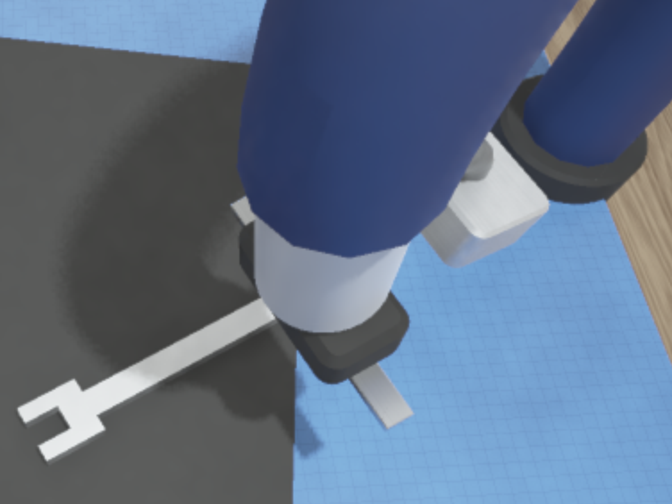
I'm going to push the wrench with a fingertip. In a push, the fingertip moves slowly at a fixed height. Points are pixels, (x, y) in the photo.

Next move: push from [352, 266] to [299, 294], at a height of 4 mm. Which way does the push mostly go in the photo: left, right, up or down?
left

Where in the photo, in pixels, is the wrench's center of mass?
[163, 367]

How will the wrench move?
It slides along with almost no turn.
